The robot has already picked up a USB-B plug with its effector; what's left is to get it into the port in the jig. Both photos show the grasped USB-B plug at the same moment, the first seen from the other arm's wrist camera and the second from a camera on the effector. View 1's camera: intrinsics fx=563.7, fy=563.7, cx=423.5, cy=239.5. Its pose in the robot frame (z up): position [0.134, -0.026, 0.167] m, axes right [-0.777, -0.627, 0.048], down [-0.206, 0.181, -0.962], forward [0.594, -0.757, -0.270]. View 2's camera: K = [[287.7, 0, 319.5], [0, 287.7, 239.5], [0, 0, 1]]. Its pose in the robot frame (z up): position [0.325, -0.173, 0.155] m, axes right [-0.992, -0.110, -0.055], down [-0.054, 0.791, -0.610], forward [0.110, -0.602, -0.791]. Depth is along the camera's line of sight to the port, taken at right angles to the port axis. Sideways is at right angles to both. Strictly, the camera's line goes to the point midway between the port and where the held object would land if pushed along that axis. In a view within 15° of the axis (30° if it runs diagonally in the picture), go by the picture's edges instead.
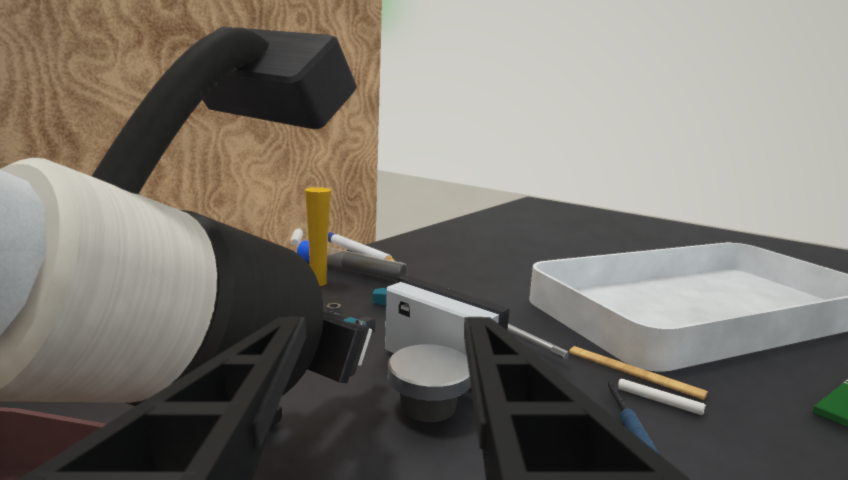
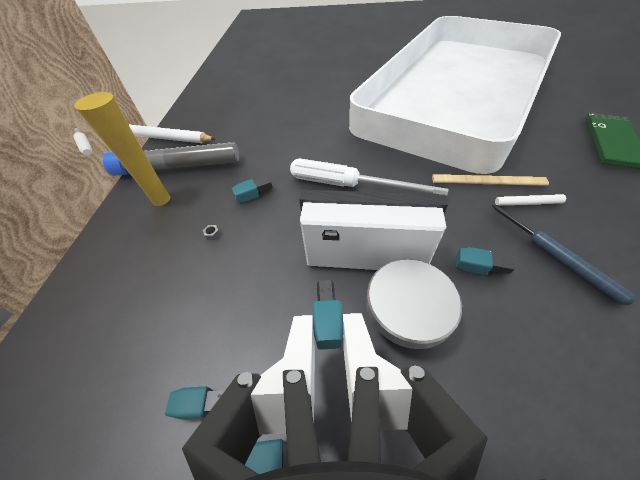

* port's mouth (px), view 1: [404, 308]
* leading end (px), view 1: [369, 323]
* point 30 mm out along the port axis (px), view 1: [369, 323]
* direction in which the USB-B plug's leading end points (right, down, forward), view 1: [0.48, -0.10, 0.87]
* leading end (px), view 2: [325, 284]
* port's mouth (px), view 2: [330, 235]
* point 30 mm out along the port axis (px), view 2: [325, 285]
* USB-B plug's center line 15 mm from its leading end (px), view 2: [327, 312]
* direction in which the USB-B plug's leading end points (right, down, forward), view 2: [-0.04, -0.71, 0.70]
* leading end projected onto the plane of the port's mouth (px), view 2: [330, 235]
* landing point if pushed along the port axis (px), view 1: [404, 309]
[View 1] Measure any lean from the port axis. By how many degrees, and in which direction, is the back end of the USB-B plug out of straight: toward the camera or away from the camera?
11.5°, toward the camera
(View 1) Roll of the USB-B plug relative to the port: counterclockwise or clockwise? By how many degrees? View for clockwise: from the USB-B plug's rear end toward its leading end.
0.4° clockwise
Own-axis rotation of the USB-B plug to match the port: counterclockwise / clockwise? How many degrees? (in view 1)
0.4° counterclockwise
